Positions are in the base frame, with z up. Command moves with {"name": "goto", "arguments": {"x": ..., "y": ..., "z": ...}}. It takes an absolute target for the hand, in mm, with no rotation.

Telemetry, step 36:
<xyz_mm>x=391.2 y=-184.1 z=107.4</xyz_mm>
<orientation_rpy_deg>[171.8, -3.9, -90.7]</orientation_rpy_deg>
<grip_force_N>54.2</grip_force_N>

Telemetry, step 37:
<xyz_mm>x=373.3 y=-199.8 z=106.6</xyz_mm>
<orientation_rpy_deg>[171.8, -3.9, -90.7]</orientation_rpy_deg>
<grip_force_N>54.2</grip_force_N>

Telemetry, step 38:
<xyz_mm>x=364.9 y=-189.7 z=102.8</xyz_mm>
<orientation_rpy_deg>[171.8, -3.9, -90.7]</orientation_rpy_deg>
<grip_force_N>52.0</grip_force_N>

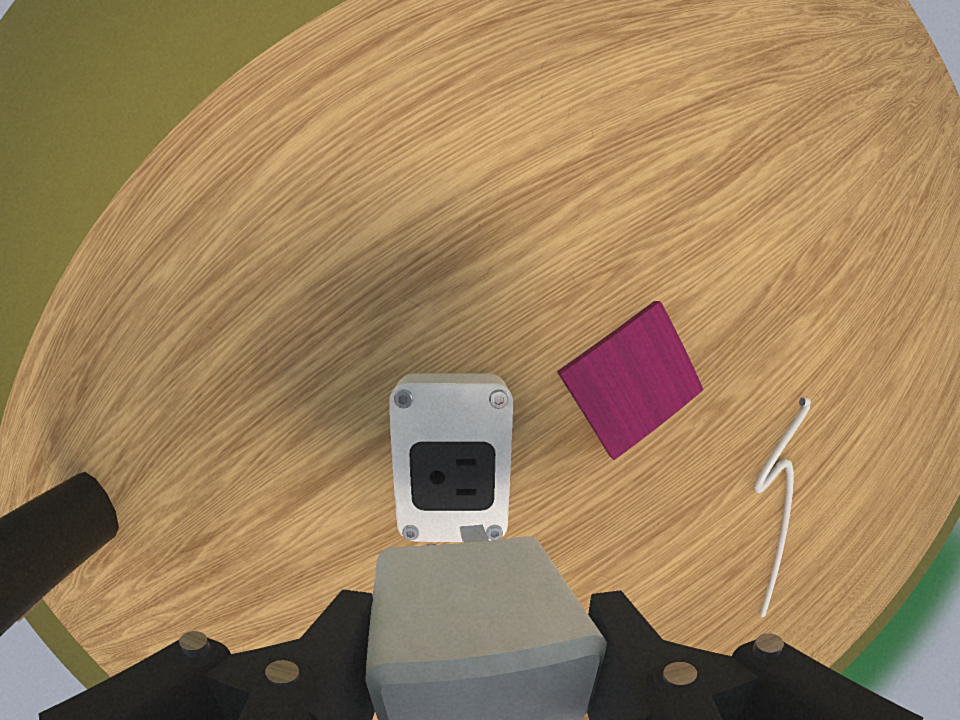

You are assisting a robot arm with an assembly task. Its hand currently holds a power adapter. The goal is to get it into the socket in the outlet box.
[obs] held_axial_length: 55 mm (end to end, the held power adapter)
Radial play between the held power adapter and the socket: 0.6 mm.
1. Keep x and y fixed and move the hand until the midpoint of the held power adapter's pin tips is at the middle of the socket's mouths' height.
{"name": "goto", "arguments": {"x": 364.9, "y": -189.7, "z": 57.4}}

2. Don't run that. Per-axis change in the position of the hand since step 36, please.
x=-26.3 y=-5.6 z=-4.6

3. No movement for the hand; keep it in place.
{"name": "goto", "arguments": {"x": 364.9, "y": -189.7, "z": 102.8}}
